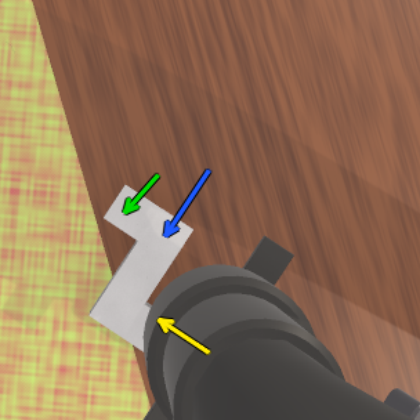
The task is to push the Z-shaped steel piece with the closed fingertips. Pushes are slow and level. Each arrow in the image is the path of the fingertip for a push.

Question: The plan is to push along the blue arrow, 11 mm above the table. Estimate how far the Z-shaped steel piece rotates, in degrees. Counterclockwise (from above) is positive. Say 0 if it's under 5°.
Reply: 0
